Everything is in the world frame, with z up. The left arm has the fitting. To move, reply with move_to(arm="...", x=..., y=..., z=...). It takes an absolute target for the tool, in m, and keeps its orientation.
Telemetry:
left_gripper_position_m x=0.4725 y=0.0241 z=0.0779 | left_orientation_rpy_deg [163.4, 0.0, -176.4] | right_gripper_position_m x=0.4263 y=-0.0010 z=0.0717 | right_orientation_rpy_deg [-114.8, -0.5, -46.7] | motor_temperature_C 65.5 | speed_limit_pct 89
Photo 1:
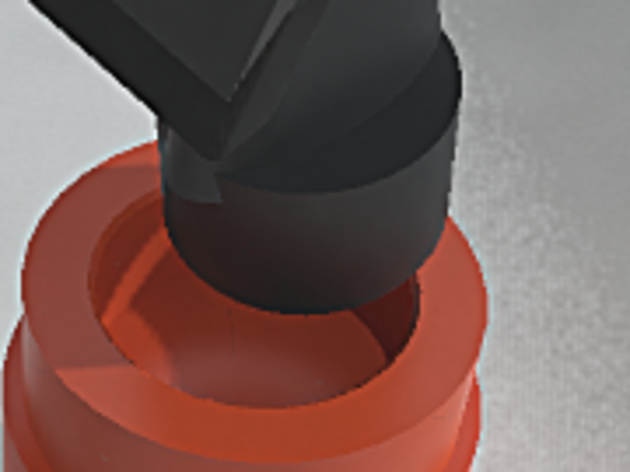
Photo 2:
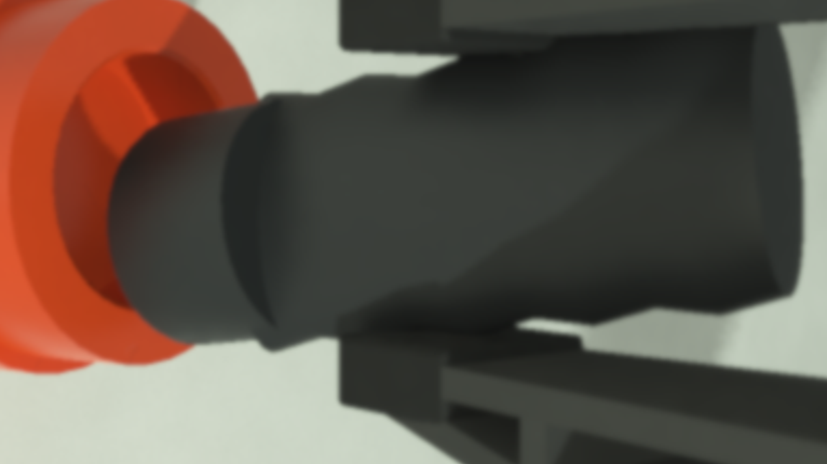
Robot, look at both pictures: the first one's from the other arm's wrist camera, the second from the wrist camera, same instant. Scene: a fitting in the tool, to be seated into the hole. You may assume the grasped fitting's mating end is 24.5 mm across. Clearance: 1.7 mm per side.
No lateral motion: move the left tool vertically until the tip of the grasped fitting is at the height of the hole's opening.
move_to(arm="left", x=0.4725, y=0.0241, z=0.0729)
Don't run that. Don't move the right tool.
move_to(arm="right", x=0.4263, y=-0.0010, z=0.0717)
